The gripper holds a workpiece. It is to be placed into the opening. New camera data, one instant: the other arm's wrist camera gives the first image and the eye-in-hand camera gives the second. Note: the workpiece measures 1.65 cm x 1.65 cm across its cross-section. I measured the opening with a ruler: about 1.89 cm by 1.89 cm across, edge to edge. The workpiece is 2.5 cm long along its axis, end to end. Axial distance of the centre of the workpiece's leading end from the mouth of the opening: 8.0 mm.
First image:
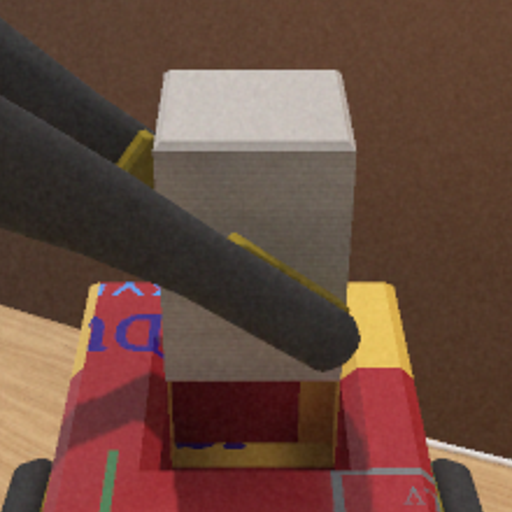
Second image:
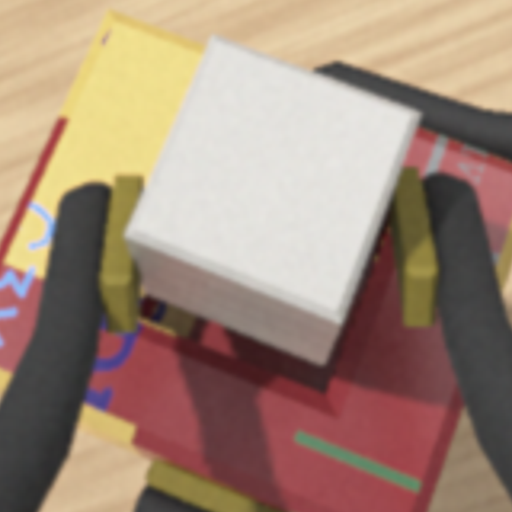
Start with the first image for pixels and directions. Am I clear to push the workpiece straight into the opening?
Yes. It's lined up and straight, so slide it straight in.

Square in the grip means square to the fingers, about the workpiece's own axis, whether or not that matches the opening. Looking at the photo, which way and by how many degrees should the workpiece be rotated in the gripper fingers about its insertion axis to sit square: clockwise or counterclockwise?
counterclockwise, 23°

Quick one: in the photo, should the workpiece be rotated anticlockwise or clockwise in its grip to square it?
It should be rotated anticlockwise in its grip.

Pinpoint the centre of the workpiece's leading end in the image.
(252, 335)

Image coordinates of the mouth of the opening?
(254, 398)

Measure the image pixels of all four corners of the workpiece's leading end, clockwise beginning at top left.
(179, 293), (323, 293), (333, 382), (172, 382)

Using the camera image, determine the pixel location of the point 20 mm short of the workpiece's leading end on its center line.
(253, 152)

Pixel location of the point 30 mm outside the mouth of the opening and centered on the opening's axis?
(256, 132)

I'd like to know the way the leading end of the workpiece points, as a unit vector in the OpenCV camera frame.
[0.00, 0.81, 0.59]

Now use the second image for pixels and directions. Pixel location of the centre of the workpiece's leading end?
(268, 241)

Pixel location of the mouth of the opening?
(268, 256)

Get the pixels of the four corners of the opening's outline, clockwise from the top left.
(212, 128), (399, 201), (327, 393), (133, 313)

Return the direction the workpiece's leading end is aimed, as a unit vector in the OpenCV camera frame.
[0.00, 0.34, 0.94]

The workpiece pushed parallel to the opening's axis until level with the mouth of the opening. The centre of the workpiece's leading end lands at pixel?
(267, 259)

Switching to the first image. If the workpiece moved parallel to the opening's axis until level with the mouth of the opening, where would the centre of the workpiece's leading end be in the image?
(251, 398)

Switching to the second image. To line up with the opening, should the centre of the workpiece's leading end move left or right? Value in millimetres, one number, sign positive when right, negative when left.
0
